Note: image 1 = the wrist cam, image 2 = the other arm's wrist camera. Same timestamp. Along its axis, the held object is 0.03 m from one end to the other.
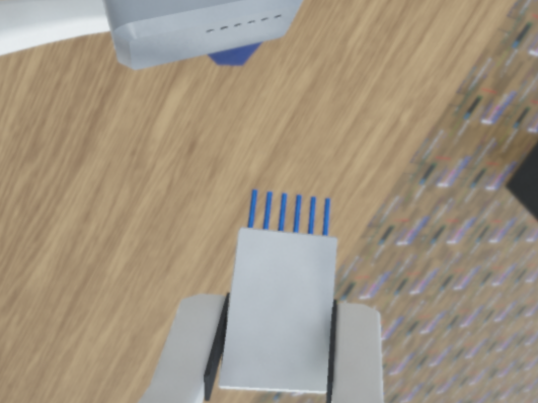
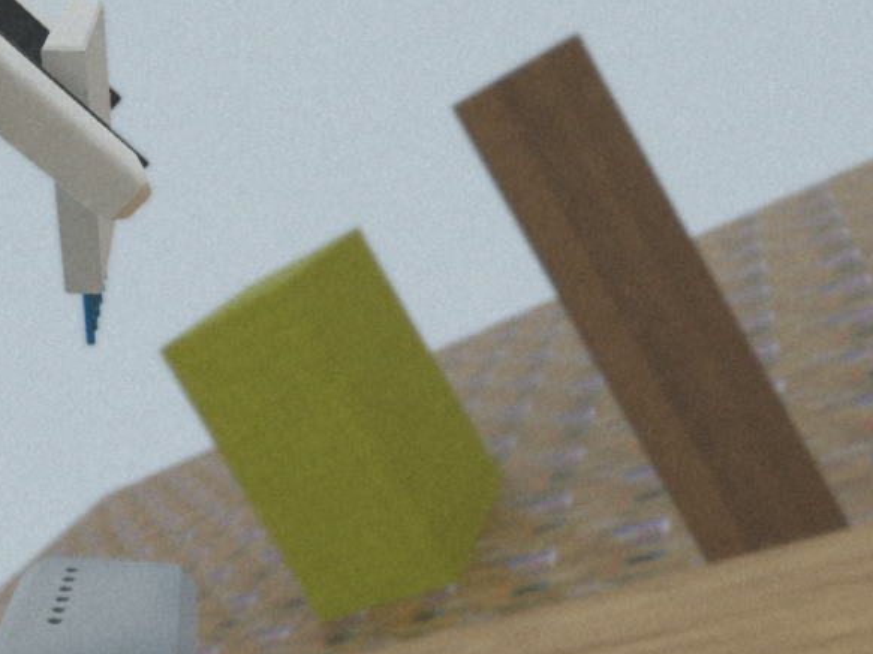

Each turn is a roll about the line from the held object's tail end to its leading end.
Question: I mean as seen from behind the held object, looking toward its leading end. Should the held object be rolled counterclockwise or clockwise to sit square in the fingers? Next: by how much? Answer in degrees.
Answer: Counterclockwise, 12.3°
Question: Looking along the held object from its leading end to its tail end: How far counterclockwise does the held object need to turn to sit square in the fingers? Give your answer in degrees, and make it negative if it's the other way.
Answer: -12.3
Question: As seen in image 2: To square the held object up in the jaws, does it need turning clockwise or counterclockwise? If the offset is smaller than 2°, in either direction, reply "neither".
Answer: Counterclockwise
